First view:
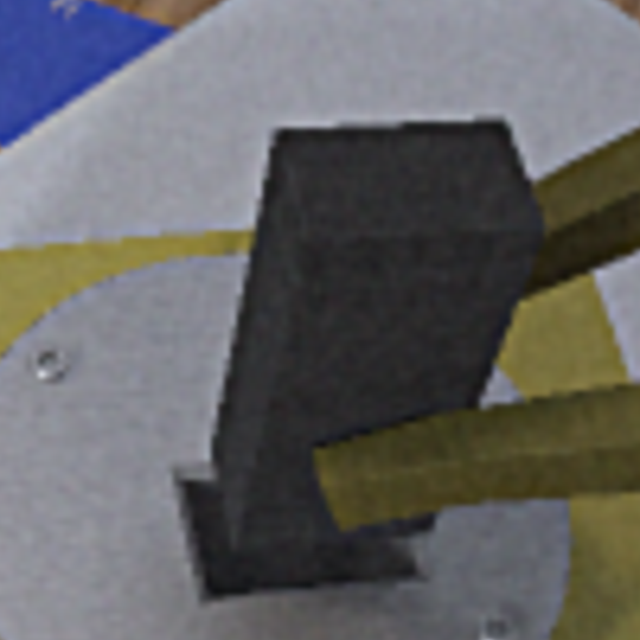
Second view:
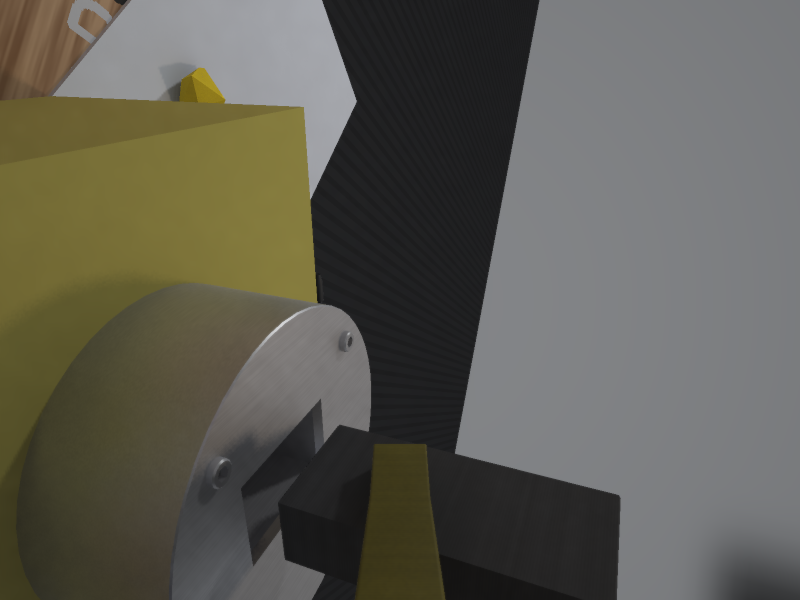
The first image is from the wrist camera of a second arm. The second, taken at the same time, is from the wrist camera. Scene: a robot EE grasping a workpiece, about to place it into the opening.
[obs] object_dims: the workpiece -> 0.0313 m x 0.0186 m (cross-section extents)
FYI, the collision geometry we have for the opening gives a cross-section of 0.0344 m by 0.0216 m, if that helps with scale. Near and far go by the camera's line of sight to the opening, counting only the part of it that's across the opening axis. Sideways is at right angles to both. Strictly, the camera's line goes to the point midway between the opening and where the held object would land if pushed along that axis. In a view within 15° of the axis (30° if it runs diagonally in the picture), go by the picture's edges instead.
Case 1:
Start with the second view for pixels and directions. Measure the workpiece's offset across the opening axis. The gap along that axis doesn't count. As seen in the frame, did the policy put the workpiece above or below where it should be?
Below

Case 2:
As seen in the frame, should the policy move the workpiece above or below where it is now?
Above

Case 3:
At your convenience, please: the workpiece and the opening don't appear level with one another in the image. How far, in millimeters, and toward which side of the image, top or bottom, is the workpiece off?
Toward the bottom, 1.0 mm
